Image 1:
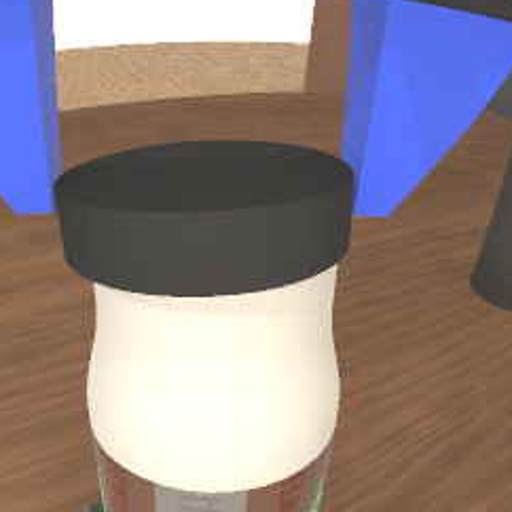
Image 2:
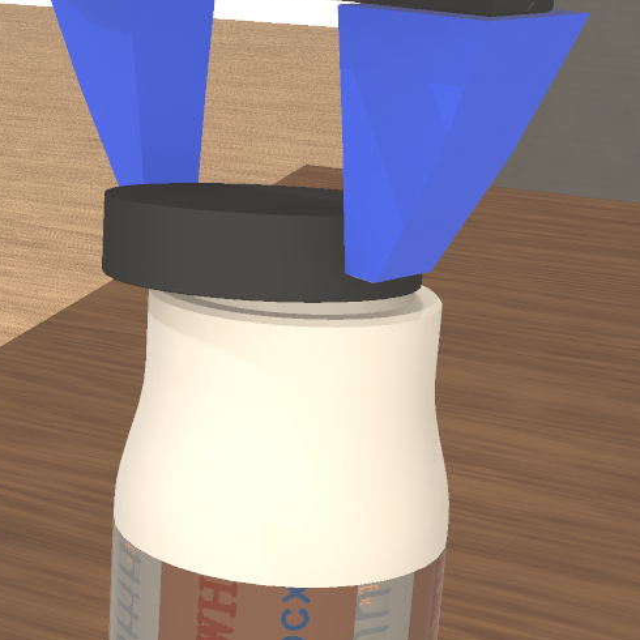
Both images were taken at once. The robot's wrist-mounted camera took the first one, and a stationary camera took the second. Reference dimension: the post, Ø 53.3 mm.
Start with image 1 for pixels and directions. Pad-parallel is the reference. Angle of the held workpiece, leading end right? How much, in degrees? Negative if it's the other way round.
4
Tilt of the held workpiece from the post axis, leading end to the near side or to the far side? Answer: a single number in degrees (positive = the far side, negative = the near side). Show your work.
Leading end at [206, 234]
10 mm back along its center line: [203, 187]
If it were straight, that would be at [206, 187]
The difference has a component of 0.4 px to the far side
At about 1.48 px/mm, that's 0.4 / 1.48 = 0.3 mm
Its rear end leans asin(0.3 / 10) = 2° that way, so its leading end points to the near side
So: -2
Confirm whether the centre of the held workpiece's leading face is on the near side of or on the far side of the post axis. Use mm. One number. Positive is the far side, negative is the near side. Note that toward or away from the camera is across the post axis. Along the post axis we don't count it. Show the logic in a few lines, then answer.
Image 1: leading end at [206, 234], post at [214, 233]
Image 2: leading end at [260, 276], post at [294, 287]
Let g be the gap along the axis, d the offset away from image 1's camera, and s the offset to the right in image 1
s ≈ -1.7 mm
In image 1 it looks -0.3 mm out along the axis: 0.93 g + 0.37 d = -0.3
In image 2 it looks -6.3 mm across the axis (right is positive): 0.8 d + 0.6 s = -6.3
Solving: g = 2.3 mm, d = -6.6 mm
So: -6.6
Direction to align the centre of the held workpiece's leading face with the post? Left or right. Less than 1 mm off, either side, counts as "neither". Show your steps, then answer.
Leading end at [206, 234], post at [214, 233]
Gap along the axis ≈ 2.3 mm
Pushed straight on, it lands at [206, 245]
Its miss has a component of 8.2 px left
Scale that way ≈ 4.8 px/mm
Offset = 8.2 / 4.8 = 1.7 mm
So: right
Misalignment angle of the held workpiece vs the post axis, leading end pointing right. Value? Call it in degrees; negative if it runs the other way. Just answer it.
2
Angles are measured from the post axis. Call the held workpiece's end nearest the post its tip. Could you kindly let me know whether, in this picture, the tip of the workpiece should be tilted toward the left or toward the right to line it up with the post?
The tip should be tilted toward the left.
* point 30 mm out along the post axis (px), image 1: [213, 94]
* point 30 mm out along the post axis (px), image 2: [306, 121]
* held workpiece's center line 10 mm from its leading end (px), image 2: [263, 221]
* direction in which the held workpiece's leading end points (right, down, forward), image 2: [-0.04, 0.97, 0.23]
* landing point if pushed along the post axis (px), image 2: [259, 288]
